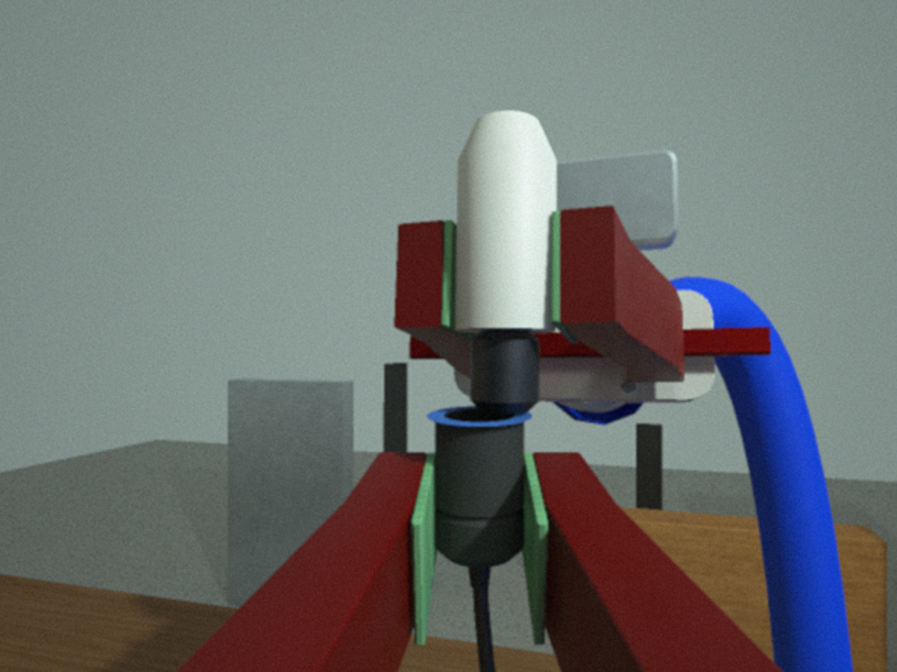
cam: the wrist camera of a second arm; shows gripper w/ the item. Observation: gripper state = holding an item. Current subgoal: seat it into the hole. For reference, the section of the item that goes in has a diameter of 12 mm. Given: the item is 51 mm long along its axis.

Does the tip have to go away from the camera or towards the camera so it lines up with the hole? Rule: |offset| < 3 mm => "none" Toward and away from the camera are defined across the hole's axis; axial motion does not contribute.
none
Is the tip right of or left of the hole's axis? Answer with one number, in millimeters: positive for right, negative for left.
4
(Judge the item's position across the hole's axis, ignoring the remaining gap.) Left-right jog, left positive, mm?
4 mm
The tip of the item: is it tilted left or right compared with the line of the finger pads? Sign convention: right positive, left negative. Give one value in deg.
-1
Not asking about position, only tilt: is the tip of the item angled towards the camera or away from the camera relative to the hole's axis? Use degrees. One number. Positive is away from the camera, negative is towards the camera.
-6
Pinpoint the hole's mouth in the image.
(479, 415)
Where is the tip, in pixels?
(504, 411)
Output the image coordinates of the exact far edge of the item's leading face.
(504, 409)
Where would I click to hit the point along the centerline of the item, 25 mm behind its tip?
(505, 268)
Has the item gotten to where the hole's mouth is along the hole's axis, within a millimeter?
Yes
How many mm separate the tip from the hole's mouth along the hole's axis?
1 mm
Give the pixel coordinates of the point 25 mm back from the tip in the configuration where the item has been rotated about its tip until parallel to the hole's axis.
(504, 266)
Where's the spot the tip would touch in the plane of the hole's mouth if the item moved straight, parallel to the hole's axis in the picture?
(504, 414)
